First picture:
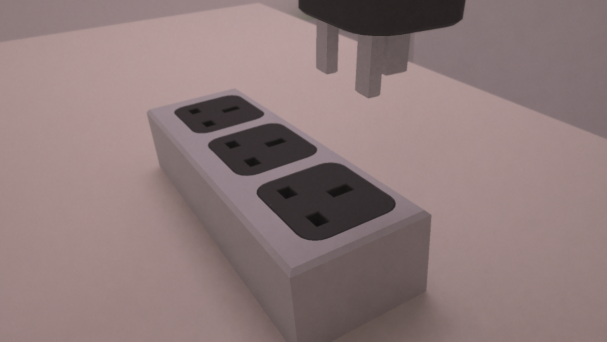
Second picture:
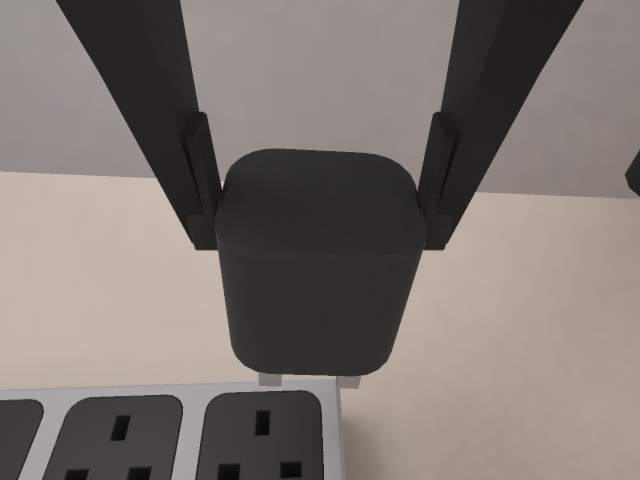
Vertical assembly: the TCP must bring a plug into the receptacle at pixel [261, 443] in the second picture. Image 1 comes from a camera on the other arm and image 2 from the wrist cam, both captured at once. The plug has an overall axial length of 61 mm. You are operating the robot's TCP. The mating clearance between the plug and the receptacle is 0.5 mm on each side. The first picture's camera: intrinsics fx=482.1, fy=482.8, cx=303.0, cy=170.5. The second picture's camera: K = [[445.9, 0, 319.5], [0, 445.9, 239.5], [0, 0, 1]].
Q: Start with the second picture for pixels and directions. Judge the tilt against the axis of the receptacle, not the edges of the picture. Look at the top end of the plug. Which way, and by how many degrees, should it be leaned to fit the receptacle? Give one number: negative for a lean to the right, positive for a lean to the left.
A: +3.8°
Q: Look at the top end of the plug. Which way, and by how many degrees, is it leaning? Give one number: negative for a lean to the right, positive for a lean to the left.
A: -3.8°
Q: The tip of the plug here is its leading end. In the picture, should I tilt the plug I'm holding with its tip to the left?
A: No
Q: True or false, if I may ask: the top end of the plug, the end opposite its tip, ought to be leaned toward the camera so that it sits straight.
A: True
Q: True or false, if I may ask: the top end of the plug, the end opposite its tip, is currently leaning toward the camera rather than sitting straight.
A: False
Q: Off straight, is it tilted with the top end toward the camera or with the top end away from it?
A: Top away
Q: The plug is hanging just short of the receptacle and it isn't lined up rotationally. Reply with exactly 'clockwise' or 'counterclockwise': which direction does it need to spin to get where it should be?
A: counterclockwise
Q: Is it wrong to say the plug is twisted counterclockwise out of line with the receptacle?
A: Yes
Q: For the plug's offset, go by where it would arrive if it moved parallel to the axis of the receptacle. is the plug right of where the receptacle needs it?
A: yes
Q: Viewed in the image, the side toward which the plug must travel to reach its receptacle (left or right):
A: Left
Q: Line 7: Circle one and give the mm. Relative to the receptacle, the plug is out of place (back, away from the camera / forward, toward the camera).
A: Back, away from the camera, 6 mm
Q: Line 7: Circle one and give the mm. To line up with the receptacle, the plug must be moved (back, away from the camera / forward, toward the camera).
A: Forward, toward the camera, 6 mm
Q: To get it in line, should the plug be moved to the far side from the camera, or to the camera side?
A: To the camera side, 6 mm.
